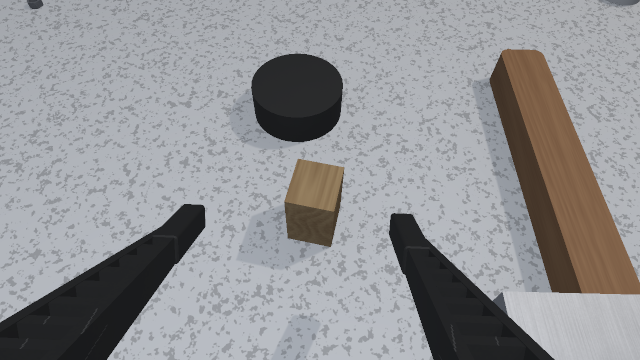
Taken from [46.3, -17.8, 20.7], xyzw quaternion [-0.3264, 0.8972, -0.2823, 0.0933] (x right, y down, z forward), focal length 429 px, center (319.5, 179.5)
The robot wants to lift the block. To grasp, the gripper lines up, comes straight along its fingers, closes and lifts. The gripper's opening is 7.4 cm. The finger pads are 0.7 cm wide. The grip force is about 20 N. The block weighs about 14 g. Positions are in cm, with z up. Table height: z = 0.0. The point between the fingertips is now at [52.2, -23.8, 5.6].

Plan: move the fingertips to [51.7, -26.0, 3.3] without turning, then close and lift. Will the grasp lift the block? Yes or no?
No
